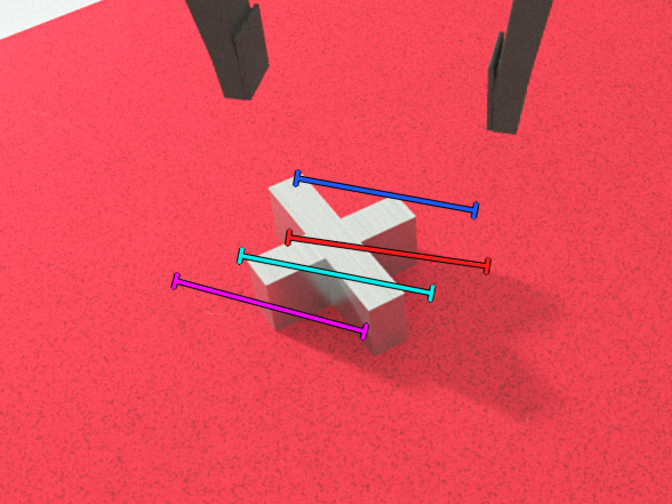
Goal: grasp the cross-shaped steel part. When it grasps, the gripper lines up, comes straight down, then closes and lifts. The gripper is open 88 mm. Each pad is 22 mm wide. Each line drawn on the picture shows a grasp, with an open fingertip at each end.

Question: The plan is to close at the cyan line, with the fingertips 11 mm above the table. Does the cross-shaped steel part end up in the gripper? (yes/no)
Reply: yes
